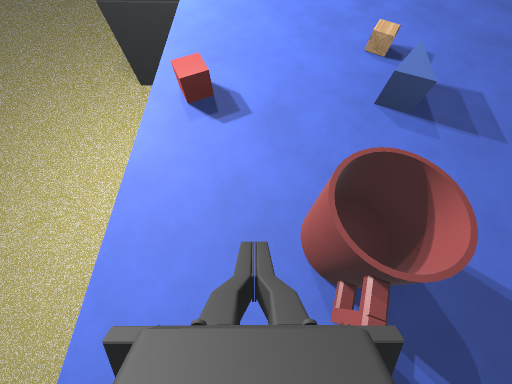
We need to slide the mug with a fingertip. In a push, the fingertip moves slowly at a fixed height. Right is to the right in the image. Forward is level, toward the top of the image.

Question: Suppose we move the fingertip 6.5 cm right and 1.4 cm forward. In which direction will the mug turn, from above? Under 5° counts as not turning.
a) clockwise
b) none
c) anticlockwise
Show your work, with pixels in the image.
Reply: The push goes from [254, 252] to [358, 230].
In the image, it goes mostly right.
The center of mass is at [361, 236]. Projected to the push's height, it's at [380, 225].
The push's line passes through the center of mass.
Pushing right, through the center of mass, slides it with almost no turn.
Answer: b

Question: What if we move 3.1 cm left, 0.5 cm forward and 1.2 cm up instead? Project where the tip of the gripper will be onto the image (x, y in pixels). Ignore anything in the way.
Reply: [198, 239]

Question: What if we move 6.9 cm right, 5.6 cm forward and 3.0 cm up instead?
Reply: [372, 145]

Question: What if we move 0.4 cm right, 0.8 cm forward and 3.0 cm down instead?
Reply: [260, 248]

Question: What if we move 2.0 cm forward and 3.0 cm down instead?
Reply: [254, 233]
